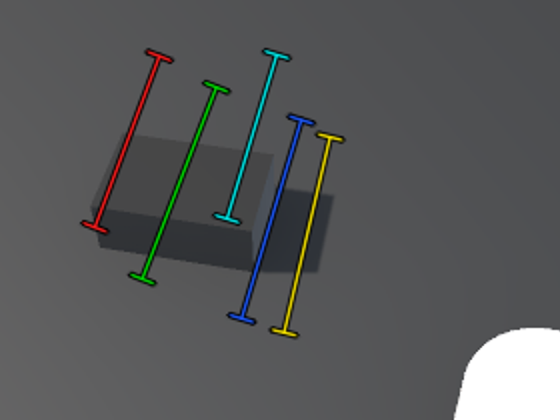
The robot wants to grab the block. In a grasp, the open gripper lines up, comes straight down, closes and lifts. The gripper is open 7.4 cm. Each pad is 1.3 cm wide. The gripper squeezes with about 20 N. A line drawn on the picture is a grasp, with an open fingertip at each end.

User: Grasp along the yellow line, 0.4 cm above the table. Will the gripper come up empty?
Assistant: Yes.
